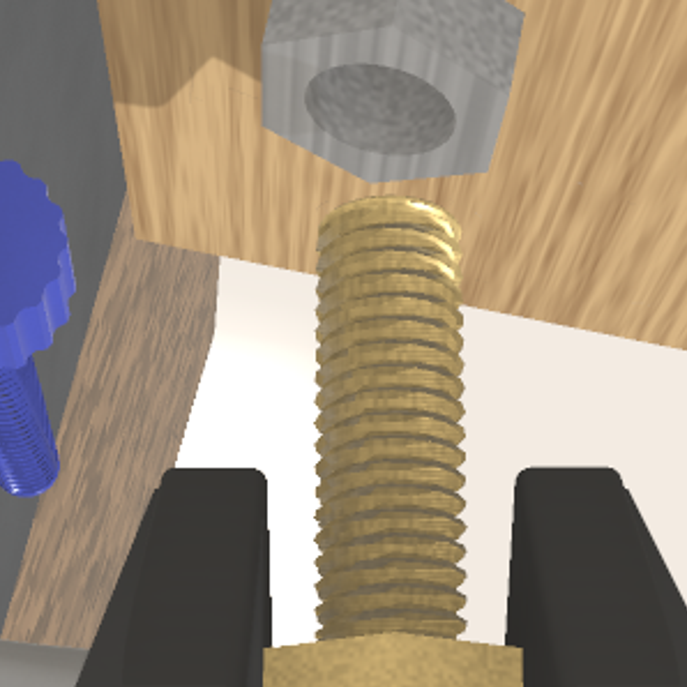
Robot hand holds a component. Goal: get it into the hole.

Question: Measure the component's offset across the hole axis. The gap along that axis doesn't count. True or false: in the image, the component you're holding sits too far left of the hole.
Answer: False

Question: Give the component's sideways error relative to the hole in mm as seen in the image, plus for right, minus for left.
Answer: +3 mm

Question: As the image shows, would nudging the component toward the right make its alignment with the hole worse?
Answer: Yes

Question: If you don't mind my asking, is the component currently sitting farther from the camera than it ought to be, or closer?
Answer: closer

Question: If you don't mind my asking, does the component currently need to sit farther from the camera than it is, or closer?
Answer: farther

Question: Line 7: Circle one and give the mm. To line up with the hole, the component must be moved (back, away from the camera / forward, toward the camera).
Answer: Back, away from the camera, 3 mm

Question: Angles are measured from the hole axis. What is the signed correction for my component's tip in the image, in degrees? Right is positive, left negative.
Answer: 11°

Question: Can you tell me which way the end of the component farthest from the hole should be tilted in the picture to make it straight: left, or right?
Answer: Left
